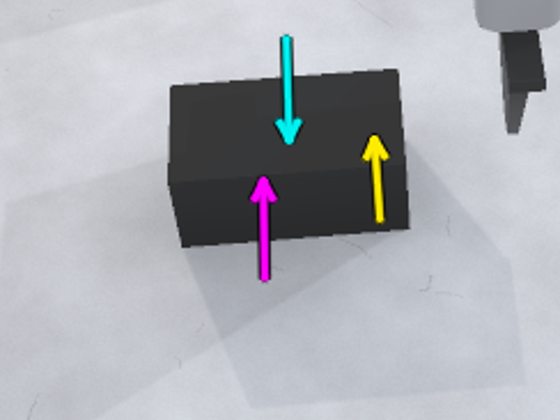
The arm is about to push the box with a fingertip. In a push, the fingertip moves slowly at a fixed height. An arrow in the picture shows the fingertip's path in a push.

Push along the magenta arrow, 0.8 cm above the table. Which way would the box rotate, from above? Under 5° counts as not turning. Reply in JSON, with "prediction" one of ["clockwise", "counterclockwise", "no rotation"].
{"prediction": "clockwise"}
